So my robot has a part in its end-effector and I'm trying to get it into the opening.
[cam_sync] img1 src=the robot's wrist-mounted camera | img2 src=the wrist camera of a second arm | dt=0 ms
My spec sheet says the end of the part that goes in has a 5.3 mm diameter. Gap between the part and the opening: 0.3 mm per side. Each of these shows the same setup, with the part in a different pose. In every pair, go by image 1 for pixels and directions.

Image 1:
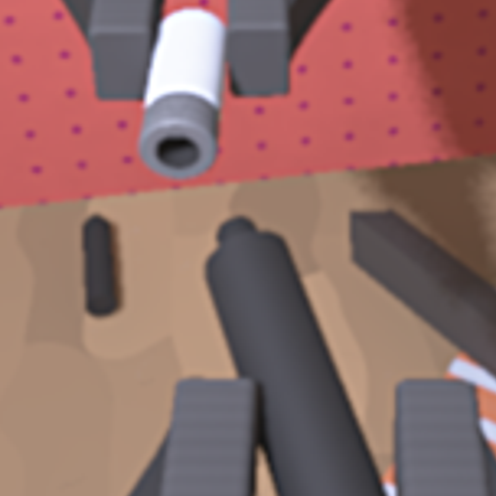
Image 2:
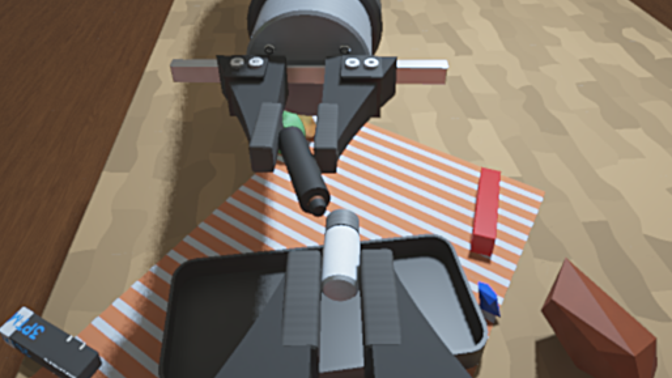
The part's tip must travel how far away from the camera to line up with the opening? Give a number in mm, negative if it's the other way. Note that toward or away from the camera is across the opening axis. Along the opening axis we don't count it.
-3.9

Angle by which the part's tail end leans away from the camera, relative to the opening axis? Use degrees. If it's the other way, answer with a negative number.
1

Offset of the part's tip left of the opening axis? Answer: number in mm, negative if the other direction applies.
-8.2
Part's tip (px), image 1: (234, 229)
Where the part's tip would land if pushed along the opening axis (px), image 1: (238, 181)

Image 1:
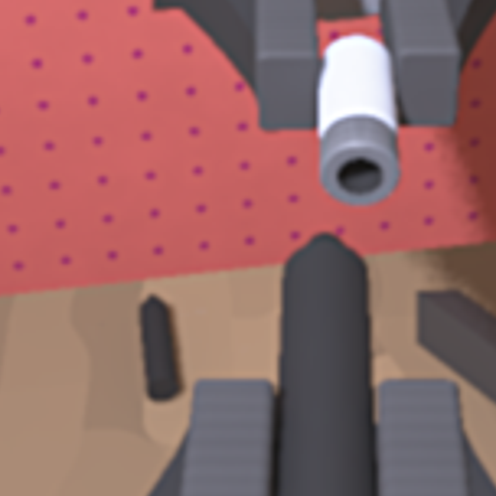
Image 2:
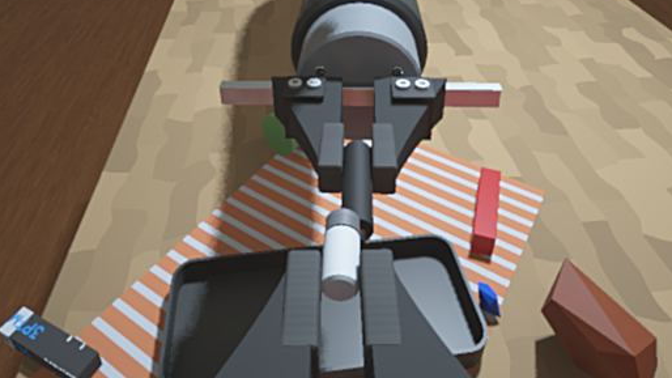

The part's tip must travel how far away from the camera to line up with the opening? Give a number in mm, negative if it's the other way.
-10.5

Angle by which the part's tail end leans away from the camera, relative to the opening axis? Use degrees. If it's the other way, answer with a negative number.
-1

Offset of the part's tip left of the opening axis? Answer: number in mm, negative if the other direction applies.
4.4
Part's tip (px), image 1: (325, 246)
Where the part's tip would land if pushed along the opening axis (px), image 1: (325, 242)

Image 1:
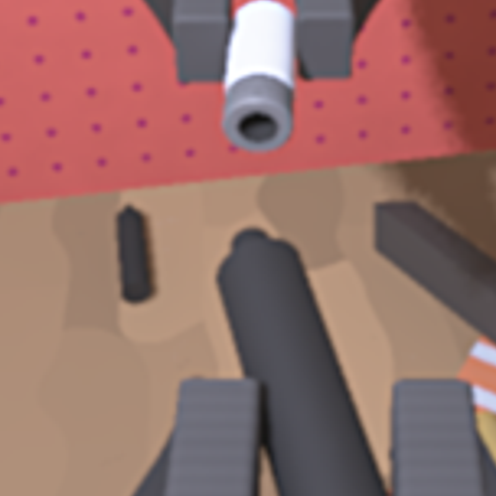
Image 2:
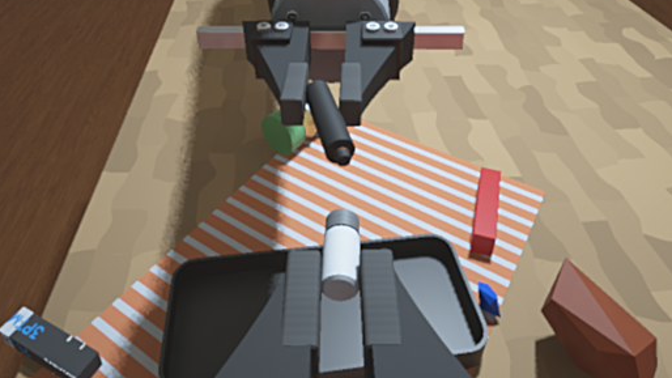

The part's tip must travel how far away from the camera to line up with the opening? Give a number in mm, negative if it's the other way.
2.5

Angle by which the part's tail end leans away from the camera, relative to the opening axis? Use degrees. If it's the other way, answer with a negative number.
-3
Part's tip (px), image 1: (249, 240)
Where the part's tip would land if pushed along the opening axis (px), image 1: (258, 113)

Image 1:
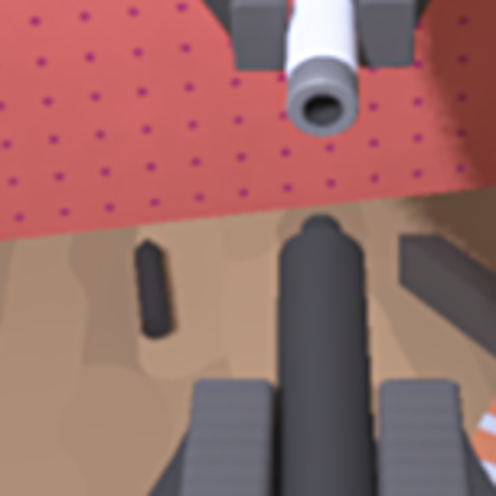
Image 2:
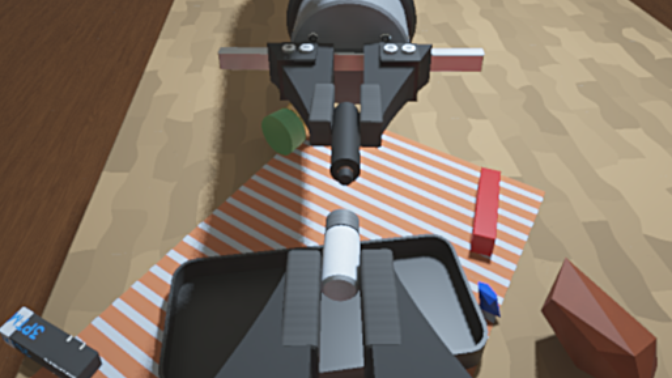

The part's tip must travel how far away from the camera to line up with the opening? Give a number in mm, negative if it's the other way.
-2.5

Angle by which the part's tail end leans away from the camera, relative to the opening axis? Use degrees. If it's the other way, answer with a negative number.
4

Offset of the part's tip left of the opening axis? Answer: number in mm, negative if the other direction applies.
0.2
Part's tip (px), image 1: (320, 226)
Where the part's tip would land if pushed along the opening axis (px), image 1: (321, 124)

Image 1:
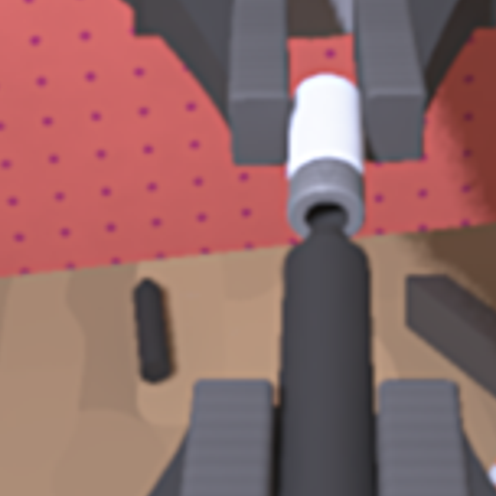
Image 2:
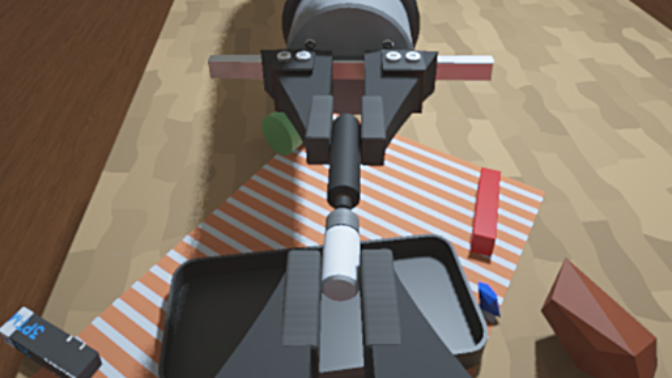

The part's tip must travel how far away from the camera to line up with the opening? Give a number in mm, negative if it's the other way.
0.2

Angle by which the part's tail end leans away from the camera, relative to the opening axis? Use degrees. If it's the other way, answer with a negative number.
0

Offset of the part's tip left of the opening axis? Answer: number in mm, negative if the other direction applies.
-0.1
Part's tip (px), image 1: (327, 236)
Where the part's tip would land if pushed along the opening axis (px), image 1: (327, 216)
